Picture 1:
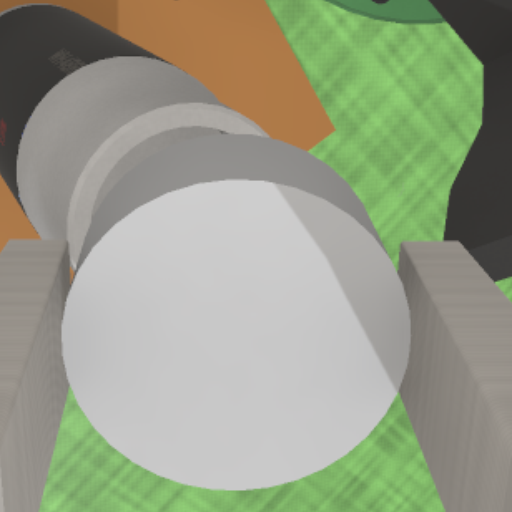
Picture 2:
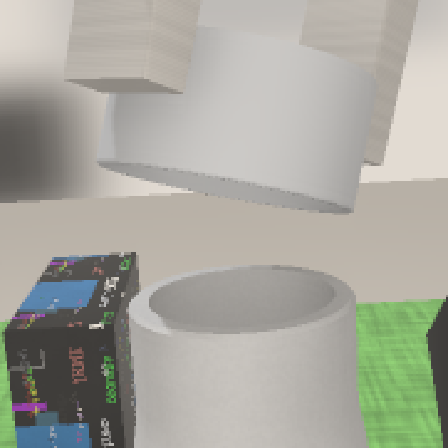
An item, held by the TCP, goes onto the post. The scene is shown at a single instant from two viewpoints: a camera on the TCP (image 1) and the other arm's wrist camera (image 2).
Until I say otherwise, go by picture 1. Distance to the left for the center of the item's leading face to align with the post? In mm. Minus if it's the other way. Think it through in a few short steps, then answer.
Leading end at [230, 278], post at [186, 222]
Gap along the axis ≈ 18.3 mm
Pushed straight on, it lands at [187, 236]
Its miss has a component of 1.0 px to the right
Scale that way ≈ 5.85 px/mm
Offset = 1.0 / 5.85 = 0.2 mm
=> 0.2
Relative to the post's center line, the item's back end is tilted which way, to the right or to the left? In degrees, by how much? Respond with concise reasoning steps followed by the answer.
Leading end at [230, 278]
20 mm back along its center line: [235, 341]
If it were straight, that would be at [290, 336]
The difference has a component of 51.1 px to the left
At about 7.3 px/mm, that's 51.1 / 7.3 = 7.0 mm
Its back end leans asin(7.0 / 20) = 20° that way, so its leading end points to the right
=> 20° left
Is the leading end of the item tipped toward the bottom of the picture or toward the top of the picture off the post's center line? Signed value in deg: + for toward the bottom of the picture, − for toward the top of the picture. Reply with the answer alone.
0
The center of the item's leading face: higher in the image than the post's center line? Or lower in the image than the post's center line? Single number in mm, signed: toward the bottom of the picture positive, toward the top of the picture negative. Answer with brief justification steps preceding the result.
Leading end at [230, 278], post at [186, 222]
Gap along the axis ≈ 18.3 mm
Pushed straight on, it lands at [187, 236]
Its miss has a component of 14.0 px toward the bottom of the picture
Scale that way ≈ 5.76 px/mm
Offset = 14.0 / 5.76 = 2.4 mm
=> 2.4
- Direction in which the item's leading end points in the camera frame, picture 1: [0.00, -0.38, 0.92]
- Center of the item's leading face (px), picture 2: [223, 189]
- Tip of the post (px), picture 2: [240, 295]
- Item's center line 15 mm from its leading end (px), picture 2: [240, 102]
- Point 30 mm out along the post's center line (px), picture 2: [231, 120]
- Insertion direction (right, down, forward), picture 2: [0.06, 0.97, 0.24]
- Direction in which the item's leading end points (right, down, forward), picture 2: [-0.19, 0.98, -0.01]
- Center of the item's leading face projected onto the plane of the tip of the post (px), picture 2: [230, 292]
